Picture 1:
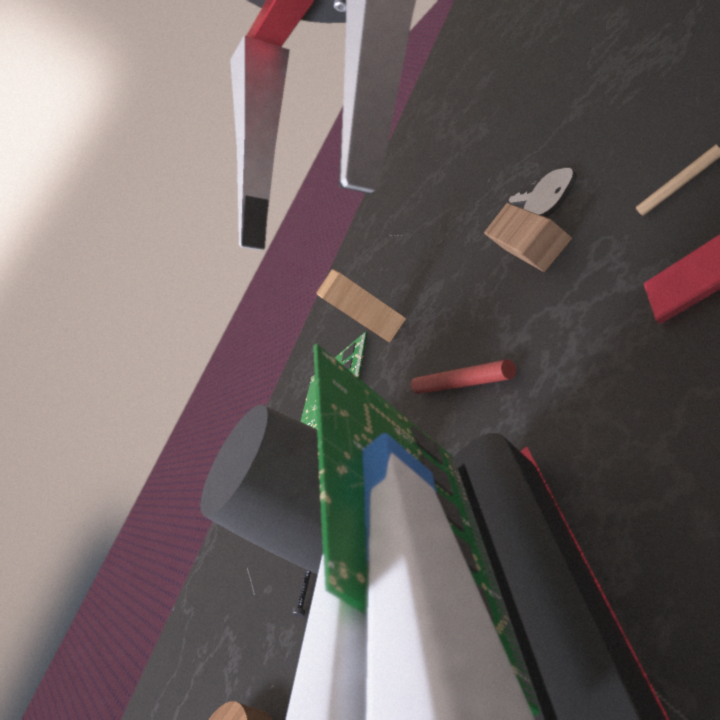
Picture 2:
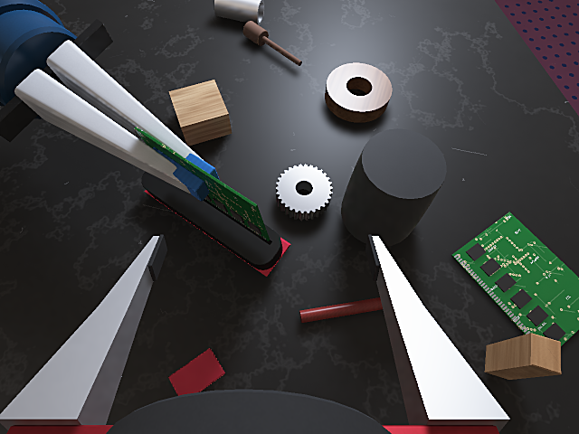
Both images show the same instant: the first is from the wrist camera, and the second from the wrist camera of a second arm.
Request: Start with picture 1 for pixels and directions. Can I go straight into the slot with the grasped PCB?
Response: Yes. It's lined up and straight, so slide it straight in.
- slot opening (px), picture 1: (497, 567)
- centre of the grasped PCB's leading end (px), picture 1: (484, 557)
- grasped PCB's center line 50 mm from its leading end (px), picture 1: (359, 464)
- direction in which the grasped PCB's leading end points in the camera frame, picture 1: [0.69, 0.59, 0.42]
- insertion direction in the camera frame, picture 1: [0.69, 0.59, 0.42]
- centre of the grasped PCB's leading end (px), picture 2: (219, 207)
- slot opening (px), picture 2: (221, 210)
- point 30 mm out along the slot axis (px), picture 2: (211, 193)
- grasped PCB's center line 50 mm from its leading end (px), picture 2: (199, 175)
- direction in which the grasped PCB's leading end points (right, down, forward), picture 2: [0.06, 0.34, 0.94]
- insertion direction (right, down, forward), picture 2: [0.06, 0.34, 0.94]
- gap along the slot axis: 6.1 mm
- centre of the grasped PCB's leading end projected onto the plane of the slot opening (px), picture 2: (221, 210)
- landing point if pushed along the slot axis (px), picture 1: (497, 567)
